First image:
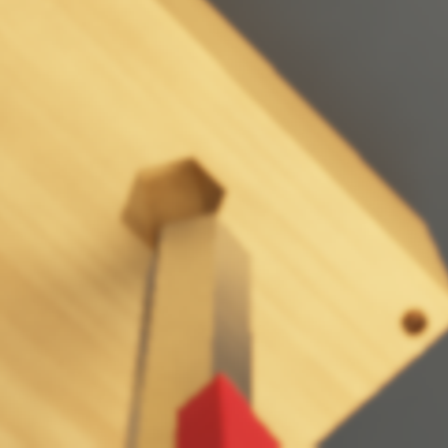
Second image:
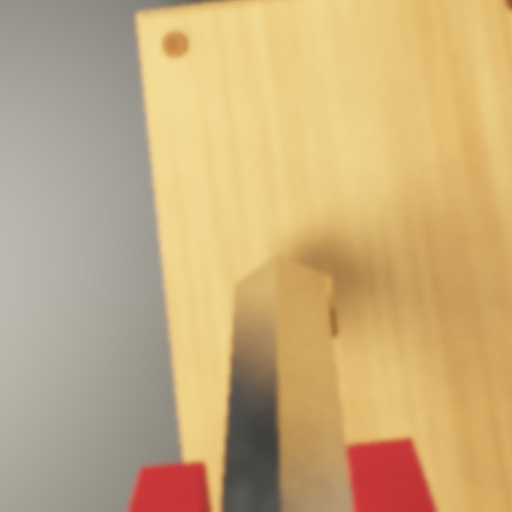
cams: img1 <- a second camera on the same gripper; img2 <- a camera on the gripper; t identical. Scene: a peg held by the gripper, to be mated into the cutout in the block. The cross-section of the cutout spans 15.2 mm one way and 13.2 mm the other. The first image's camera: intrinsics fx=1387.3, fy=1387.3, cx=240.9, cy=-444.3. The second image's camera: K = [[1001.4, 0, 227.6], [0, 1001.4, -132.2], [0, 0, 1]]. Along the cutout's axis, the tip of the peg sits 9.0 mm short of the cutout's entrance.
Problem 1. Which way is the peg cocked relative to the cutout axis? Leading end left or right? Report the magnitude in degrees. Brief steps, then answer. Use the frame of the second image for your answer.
Leading end at (282, 302)
30 mm back along its center line: (287, 442)
If it were straight, that would be at (274, 368)
The difference has a component of 12.3 px right
At about 9.64 px/mm, that's 12.3 / 9.64 = 1.3 mm
Its back end leans asin(1.3 / 30) = 2° that way, so its leading end points left
Answer: left, 2°

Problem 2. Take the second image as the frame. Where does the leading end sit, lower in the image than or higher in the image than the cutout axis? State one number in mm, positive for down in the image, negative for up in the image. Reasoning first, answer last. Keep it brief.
Leading end at (282, 302), cutout at (288, 311)
Gap along the axis ≈ 9.0 mm
Pushed straight in, it lands at (284, 288)
Its miss has a component of 23.1 px up in the image
Scale that way ≈ 7.51 px/mm
Offset = 23.1 / 7.51 = 3.1 mm
Answer: -3.1

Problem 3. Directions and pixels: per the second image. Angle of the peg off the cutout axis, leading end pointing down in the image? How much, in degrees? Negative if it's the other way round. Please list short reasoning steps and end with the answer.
Leading end at (282, 302)
30 mm back along its center line: (287, 442)
If it were straight, that would be at (274, 368)
The difference has a component of 77.3 px down in the image
At about 10.46 px/mm, that's 77.3 / 10.46 = 7.4 mm
Its back end leans asin(7.4 / 30) = 14° that way, so its leading end points up in the image
Answer: -14
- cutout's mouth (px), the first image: (173, 205)
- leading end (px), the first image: (198, 263)
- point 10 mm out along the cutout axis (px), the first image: (183, 254)
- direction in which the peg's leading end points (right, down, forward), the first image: [0.00, 0.00, 1.00]
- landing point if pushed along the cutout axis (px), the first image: (189, 218)

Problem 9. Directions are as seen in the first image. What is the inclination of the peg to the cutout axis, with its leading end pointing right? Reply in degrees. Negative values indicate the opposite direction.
8

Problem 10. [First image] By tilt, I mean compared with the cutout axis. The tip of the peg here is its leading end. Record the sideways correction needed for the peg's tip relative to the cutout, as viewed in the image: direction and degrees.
Left, 8°
